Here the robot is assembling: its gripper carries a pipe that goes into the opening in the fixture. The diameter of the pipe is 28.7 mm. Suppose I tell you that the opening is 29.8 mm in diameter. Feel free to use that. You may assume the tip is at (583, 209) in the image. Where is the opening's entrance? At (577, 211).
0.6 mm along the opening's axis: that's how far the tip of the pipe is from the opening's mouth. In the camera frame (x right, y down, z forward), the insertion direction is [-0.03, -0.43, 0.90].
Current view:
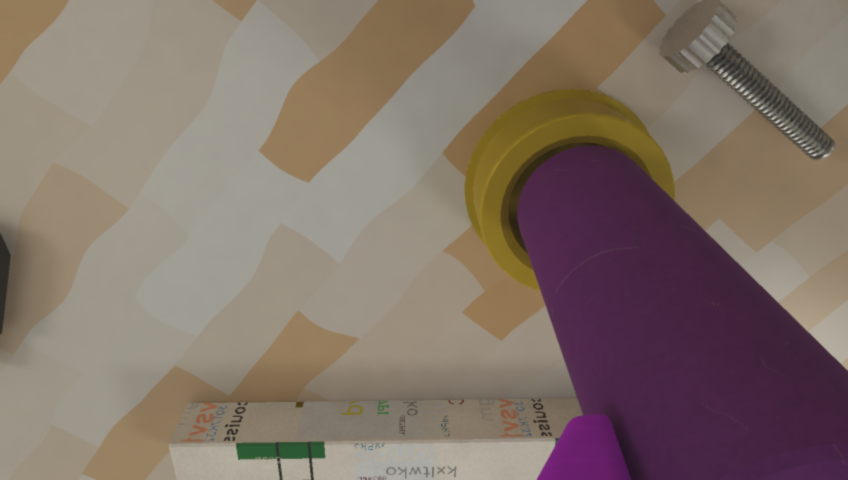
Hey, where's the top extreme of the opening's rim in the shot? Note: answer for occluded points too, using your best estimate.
(585, 145)
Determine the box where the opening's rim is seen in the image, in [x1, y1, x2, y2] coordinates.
[509, 145, 645, 270]
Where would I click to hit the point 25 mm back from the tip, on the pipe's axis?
(617, 264)
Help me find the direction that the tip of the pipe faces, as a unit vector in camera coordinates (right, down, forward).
[0.00, -0.43, 0.90]
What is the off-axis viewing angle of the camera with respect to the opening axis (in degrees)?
28
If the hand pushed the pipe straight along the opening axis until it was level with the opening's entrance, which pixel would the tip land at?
(582, 208)
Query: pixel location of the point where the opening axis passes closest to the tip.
(578, 212)
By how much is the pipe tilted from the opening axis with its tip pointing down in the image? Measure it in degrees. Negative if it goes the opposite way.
0
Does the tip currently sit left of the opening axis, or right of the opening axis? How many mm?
1.0 mm right
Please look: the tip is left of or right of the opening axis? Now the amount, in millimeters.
1.0 mm right
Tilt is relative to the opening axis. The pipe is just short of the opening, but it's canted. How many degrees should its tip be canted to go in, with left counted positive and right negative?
+2°
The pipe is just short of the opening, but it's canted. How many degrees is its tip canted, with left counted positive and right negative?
-2°
